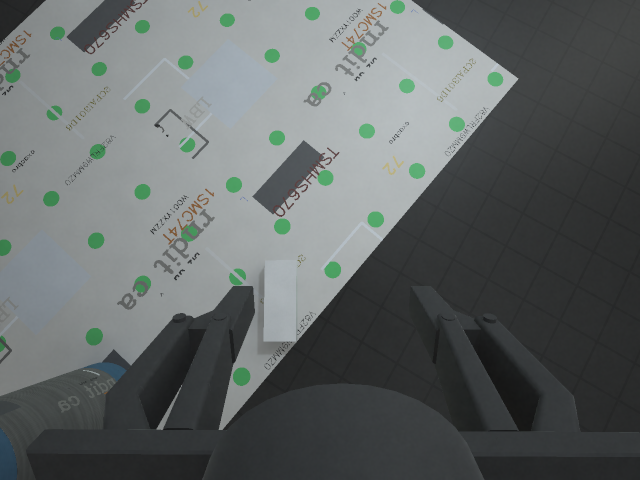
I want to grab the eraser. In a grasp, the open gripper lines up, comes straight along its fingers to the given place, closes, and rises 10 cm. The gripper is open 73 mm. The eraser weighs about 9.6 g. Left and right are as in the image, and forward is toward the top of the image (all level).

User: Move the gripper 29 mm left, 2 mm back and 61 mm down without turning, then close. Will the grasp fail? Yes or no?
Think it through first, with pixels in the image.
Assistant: Open fingertips: [230, 298] and [341, 298]
Their height above the table: 8 mm
Way in: clear.
The fingers overlap it by 7 mm from their tips.
Width at the pads: 20 mm
Once gripped, the pads press on it head-on.
Weight: about 9.6 g
Center of mass: [281, 299]
The pads can hold that.
Answer: No

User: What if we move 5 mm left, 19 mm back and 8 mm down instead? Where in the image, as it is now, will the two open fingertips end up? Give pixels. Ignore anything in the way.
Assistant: [246, 339] and [396, 340]

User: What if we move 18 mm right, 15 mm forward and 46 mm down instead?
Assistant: [299, 272] and [418, 272]

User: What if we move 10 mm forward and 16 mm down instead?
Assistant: [260, 279] and [399, 278]

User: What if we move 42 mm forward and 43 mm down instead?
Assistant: [270, 228] and [388, 228]
